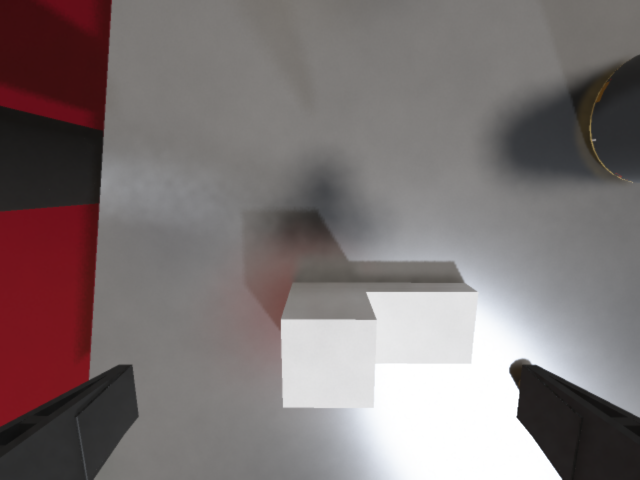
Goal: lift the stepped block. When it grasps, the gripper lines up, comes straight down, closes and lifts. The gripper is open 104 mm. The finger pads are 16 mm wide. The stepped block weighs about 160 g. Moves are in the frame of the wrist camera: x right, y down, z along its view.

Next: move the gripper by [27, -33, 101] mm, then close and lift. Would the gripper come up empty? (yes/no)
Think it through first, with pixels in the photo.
Open fingertips: [281, 253] and [456, 253]
Their height above the table: 14 mm
Way in: clear.
Between the pads: nothing. They close 14 mm to the side of it.
Answer: yes

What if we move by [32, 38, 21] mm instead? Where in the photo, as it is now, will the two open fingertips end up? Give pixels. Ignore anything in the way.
[265, 471] and [574, 473]

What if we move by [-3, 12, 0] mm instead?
[123, 433] and [506, 435]
